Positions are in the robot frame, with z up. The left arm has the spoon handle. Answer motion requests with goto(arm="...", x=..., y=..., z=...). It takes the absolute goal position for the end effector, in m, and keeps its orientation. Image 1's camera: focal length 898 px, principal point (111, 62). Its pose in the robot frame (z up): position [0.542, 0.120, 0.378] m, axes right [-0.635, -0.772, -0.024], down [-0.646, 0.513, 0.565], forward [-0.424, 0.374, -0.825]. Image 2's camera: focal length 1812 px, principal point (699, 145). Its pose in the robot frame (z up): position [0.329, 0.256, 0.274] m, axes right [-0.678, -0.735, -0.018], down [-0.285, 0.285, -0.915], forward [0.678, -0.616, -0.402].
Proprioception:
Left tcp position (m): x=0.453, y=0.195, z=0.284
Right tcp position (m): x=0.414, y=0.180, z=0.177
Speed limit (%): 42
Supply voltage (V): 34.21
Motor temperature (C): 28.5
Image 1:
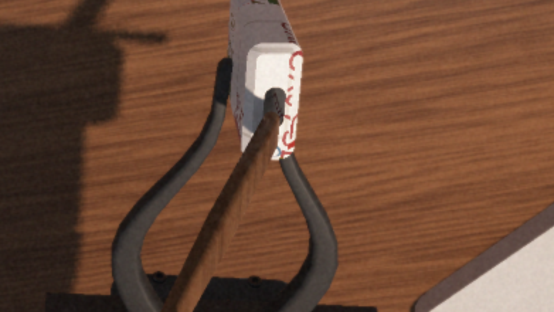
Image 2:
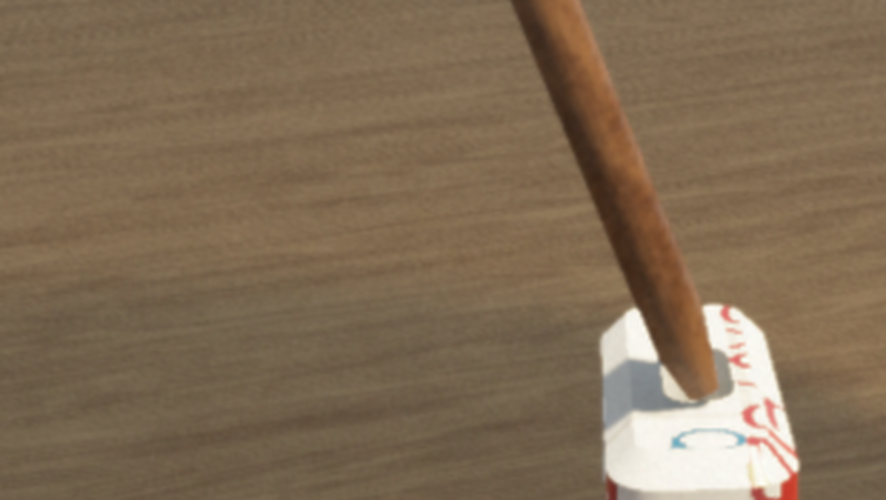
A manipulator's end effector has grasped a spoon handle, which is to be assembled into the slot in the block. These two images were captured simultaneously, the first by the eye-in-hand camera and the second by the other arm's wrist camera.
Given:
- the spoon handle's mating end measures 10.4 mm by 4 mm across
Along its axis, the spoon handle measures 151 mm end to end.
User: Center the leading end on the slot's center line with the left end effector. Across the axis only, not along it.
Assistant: goto(arm="left", x=0.456, y=0.192, z=0.283)
